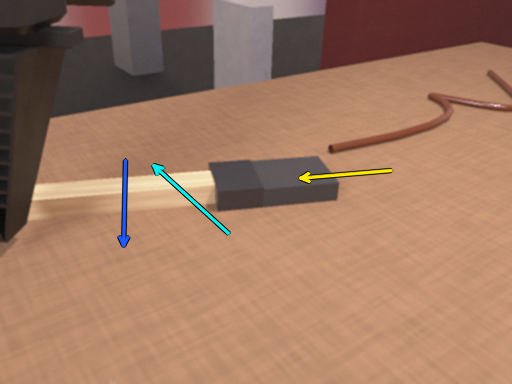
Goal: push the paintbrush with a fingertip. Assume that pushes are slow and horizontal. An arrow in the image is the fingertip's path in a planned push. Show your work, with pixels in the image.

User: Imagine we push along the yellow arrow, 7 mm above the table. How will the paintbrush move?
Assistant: Center of mass: (203, 187)
Path: (390, 170) to (300, 178)
Looking along the push, its line passes 1 mm left of the center of mass.
That leaves almost no lever to turn it.
Answer: It slides along with almost no turn.
